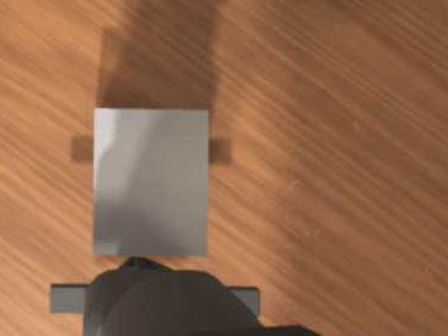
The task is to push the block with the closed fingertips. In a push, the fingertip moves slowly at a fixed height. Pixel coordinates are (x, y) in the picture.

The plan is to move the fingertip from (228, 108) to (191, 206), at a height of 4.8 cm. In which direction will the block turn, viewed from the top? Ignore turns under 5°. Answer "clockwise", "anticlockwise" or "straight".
clockwise
